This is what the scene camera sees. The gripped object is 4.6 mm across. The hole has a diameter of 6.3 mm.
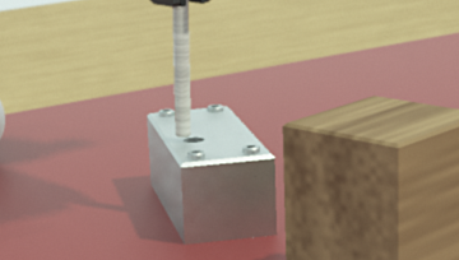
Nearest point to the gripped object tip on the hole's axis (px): [193, 134]
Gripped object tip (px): [183, 136]
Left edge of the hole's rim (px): [183, 140]
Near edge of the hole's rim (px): [194, 142]
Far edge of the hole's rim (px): [193, 137]
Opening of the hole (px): [193, 140]
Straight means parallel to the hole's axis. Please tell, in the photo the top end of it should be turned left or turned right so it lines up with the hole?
left
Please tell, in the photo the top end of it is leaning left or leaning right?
right
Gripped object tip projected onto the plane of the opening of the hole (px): [183, 141]
